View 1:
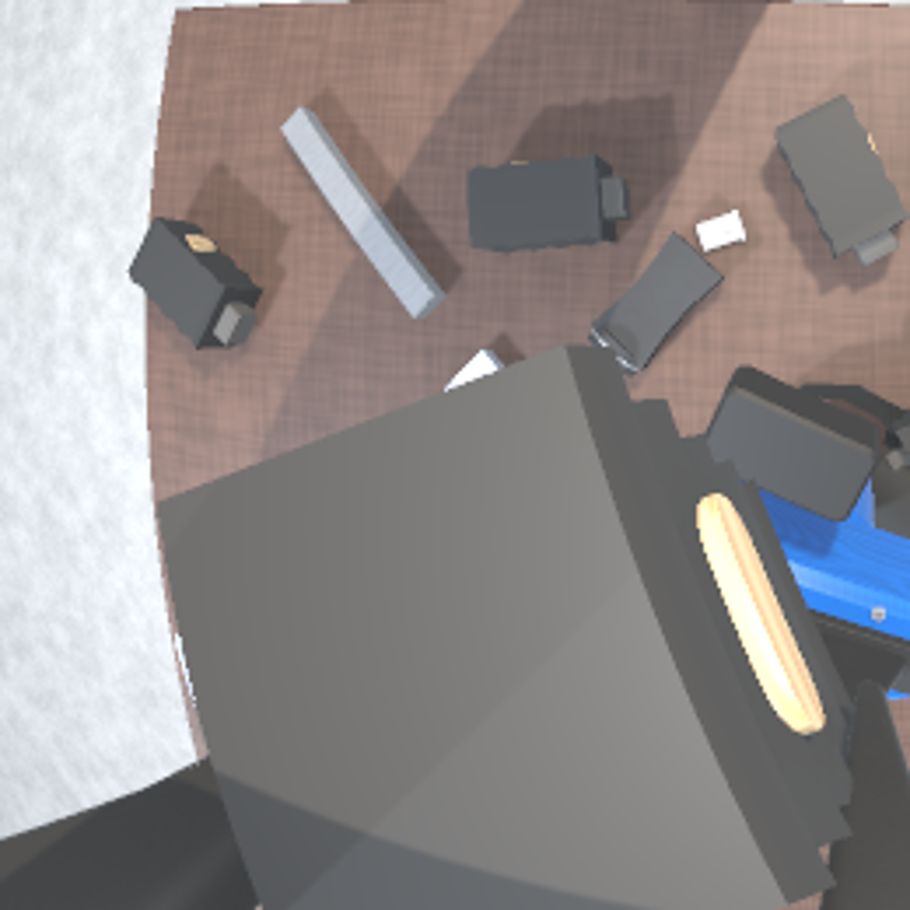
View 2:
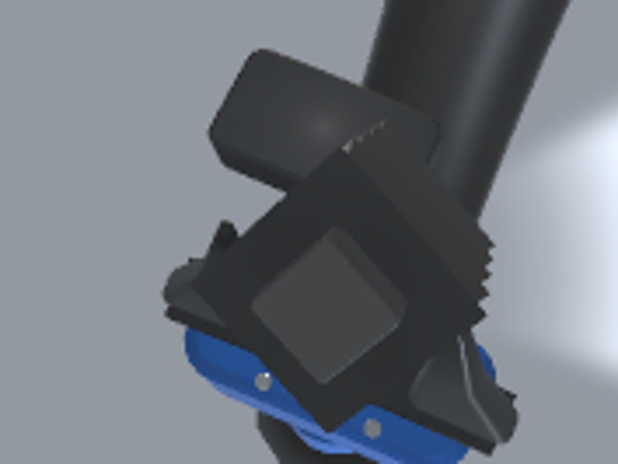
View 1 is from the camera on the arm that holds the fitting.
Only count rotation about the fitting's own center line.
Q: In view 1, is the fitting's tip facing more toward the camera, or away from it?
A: Away

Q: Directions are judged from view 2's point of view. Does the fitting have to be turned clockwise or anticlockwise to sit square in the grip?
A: Anticlockwise

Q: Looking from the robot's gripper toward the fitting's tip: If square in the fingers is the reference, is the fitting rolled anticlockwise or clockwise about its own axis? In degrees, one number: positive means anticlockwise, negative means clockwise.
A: 28

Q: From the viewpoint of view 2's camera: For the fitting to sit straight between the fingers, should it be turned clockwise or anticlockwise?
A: Anticlockwise

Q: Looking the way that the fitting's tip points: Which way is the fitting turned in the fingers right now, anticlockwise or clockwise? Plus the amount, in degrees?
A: 28 deg anticlockwise
